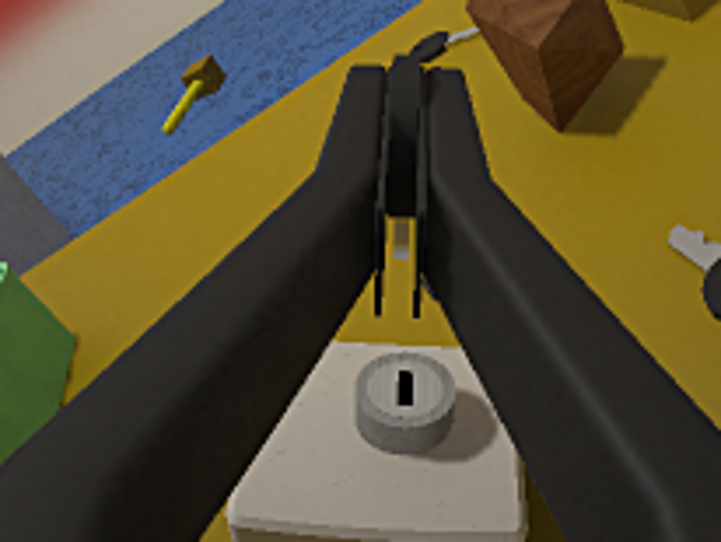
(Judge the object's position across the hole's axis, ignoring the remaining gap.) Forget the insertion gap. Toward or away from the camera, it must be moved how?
Toward the camera
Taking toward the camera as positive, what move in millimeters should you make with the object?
2.4 mm
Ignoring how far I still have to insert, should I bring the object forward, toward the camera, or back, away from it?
I should bring it forward.
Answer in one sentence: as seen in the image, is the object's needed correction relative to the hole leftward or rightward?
Its needed correction is rightward.
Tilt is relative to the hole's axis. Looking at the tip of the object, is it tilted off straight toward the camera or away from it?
Away
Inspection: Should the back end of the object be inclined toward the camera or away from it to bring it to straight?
The back end should be inclined 18° away from the camera.
